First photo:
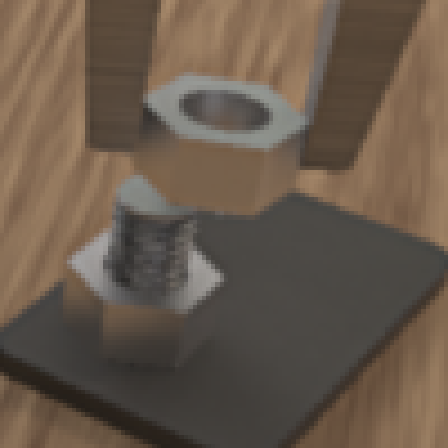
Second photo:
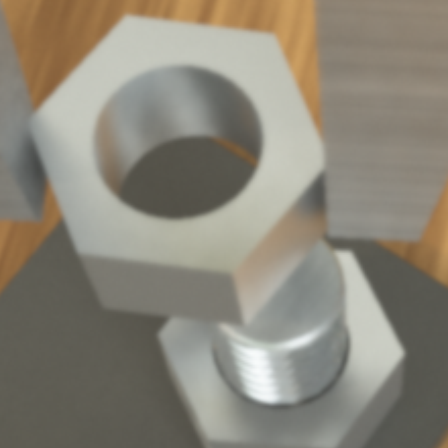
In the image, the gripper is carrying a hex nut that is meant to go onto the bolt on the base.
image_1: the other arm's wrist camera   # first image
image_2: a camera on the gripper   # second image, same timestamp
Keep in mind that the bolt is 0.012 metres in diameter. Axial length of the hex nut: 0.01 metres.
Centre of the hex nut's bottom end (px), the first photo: (211, 177)
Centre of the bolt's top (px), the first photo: (158, 194)
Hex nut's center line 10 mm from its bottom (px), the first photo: (225, 111)
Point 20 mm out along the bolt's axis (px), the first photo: (181, 65)
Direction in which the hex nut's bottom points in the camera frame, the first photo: [-0.06, 0.82, 0.57]
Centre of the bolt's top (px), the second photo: (274, 282)
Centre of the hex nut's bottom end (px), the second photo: (195, 206)
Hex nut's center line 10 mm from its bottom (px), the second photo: (178, 142)
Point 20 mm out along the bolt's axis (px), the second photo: (259, 154)
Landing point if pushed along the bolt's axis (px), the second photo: (202, 238)
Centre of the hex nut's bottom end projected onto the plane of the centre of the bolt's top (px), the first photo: (204, 211)

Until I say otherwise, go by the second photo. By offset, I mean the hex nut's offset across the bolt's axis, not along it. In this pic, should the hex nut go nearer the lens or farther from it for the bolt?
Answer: Nearer

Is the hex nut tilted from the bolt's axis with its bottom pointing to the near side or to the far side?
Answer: Far side

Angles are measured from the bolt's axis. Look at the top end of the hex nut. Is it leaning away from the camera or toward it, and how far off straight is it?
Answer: Toward the camera, 2 degrees

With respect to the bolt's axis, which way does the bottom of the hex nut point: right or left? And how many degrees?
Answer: 1° right
